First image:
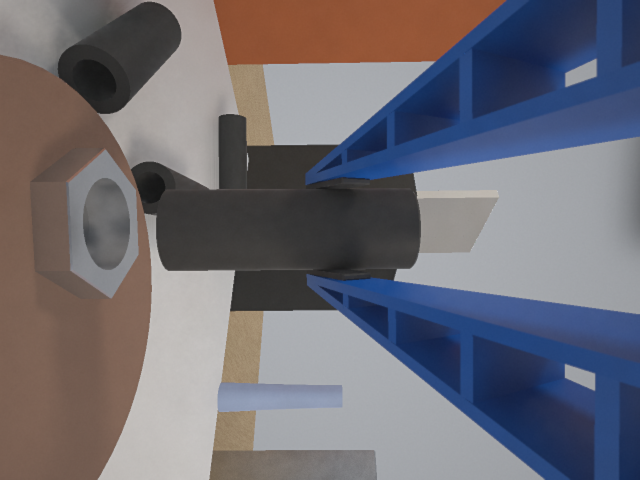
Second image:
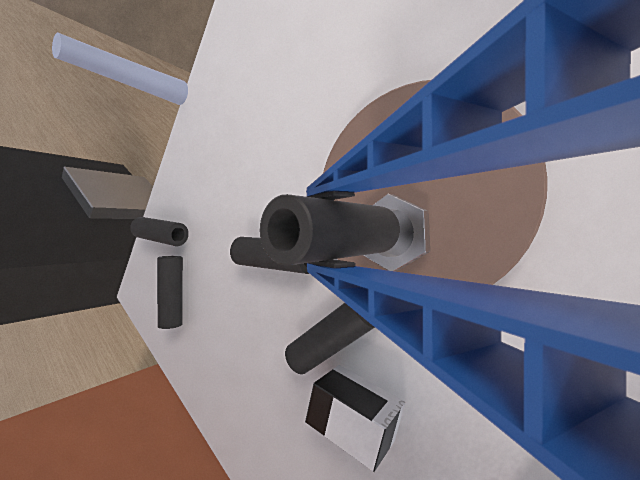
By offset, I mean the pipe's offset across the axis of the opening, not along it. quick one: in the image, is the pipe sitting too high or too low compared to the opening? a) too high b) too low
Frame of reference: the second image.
a

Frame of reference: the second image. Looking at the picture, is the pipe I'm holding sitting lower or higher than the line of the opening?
higher

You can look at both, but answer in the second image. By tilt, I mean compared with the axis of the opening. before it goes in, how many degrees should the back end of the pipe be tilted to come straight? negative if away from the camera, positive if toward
+2°

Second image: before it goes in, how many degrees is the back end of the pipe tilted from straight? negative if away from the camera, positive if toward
-2°

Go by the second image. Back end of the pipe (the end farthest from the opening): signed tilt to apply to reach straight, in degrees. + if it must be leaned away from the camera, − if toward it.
-2°
